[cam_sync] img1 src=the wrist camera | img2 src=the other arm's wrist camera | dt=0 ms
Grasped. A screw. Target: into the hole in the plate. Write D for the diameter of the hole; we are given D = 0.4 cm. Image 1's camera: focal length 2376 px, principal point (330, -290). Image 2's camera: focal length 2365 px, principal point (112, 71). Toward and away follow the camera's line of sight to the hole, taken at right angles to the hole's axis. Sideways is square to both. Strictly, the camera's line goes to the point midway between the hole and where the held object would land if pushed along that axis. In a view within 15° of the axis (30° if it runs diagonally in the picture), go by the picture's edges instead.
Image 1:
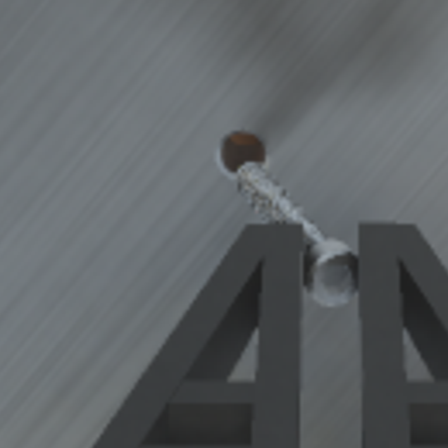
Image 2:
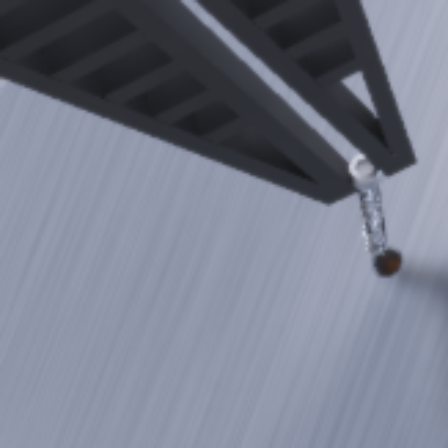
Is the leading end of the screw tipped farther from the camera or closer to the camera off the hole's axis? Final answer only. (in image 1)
Farther
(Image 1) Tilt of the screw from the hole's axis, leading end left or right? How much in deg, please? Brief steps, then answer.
Leading end at (250, 177)
20 mm back along its center line: (329, 270)
If it were straight, that would be at (241, 278)
The difference has a component of 87.3 px right
At about 12.82 px/mm, that's 87.3 / 12.82 = 6.8 mm
Its rear end leans asin(6.8 / 20) = 20° that way, so its leading end points left
So: Left, 20°
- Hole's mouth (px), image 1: (243, 156)
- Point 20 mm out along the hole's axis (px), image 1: (234, 251)
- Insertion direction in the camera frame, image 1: [0.00, -0.20, 0.98]
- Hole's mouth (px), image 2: (386, 261)
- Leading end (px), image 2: (377, 246)
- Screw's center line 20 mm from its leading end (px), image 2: (366, 172)
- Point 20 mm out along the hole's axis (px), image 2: (326, 208)
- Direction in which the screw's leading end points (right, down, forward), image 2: [0.17, 0.54, 0.82]
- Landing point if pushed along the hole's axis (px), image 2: (391, 259)
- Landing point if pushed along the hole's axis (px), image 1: (252, 156)
